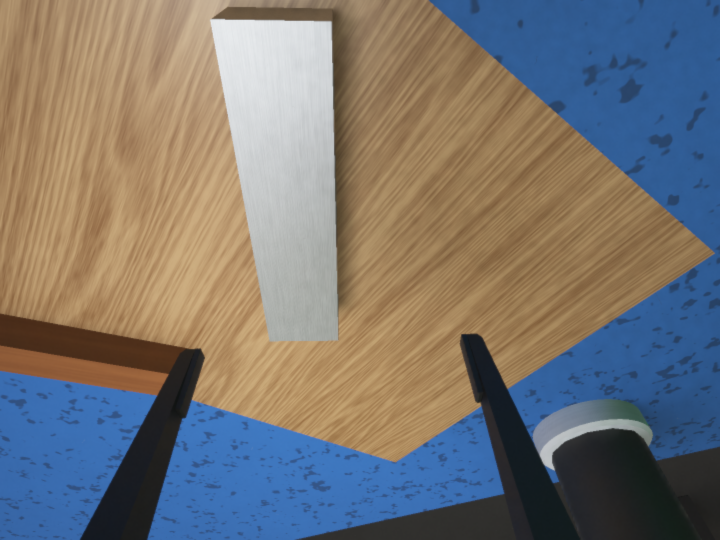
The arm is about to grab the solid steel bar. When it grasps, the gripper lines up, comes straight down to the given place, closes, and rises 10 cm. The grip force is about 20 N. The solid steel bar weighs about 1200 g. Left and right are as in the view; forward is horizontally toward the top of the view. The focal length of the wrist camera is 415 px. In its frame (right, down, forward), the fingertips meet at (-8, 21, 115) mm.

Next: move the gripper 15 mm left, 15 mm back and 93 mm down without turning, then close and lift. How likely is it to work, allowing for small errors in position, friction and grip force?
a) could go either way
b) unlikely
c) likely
c

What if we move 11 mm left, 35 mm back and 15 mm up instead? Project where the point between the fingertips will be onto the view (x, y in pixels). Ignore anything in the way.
(298, 458)

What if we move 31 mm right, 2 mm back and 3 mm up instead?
(443, 356)

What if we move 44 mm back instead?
(337, 428)

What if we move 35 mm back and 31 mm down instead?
(337, 342)

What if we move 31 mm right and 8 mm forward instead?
(446, 322)

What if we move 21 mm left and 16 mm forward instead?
(244, 306)

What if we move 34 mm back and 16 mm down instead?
(336, 372)

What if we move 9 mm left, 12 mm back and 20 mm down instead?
(305, 323)
